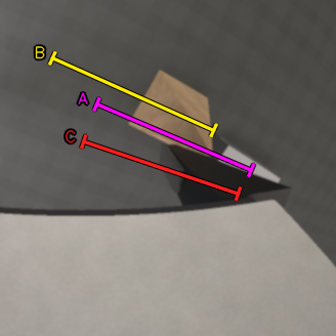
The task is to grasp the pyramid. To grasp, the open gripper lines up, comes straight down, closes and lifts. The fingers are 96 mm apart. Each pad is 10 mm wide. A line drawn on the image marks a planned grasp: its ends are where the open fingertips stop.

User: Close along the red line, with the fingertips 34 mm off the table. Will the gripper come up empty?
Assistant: Yes
